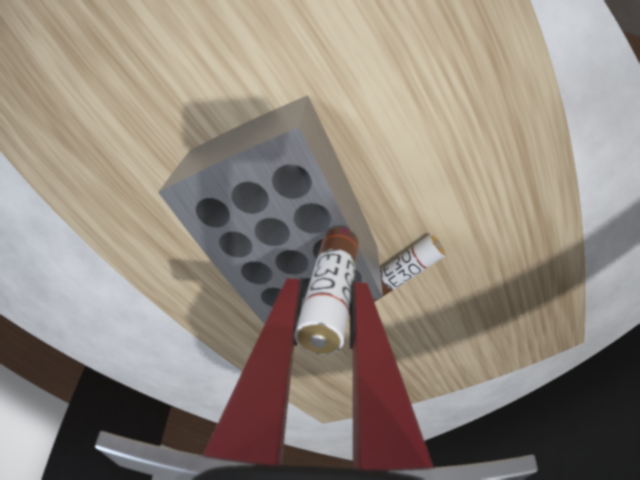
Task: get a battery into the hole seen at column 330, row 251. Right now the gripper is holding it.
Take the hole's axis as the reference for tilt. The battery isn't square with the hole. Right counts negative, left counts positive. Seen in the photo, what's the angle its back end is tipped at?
7.2°

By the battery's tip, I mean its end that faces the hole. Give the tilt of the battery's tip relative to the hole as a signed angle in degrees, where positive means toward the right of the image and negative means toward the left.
+7.2°

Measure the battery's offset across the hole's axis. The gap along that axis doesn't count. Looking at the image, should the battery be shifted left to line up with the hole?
Yes

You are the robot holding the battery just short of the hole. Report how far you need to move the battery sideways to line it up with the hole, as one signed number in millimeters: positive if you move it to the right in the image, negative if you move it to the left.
-5.5 mm

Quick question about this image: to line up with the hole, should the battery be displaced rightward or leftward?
It should be displaced leftward.

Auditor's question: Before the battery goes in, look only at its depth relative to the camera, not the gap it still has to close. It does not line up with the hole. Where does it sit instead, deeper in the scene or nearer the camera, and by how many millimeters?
Nearer the camera, 10.2 mm

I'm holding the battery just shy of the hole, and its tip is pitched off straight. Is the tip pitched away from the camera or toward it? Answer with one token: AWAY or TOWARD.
AWAY

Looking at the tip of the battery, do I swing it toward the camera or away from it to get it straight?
Toward

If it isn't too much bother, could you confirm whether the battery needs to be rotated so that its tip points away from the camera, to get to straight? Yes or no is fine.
No
